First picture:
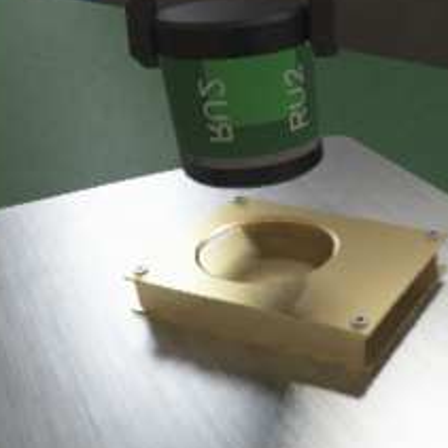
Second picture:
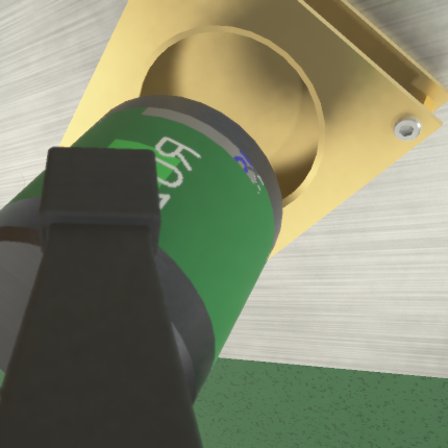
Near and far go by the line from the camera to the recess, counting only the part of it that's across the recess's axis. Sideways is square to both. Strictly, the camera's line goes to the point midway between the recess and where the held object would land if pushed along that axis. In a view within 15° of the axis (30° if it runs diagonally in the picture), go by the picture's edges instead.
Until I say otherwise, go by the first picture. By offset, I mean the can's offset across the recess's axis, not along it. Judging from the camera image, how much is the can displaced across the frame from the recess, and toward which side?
1.1 mm toward the left
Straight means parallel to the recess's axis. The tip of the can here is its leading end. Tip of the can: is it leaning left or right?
Right.
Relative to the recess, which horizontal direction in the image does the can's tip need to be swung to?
Left
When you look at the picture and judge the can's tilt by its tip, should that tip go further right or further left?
The tip should go further left.
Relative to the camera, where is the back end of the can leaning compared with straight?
Away from the camera
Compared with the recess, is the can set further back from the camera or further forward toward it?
Further back
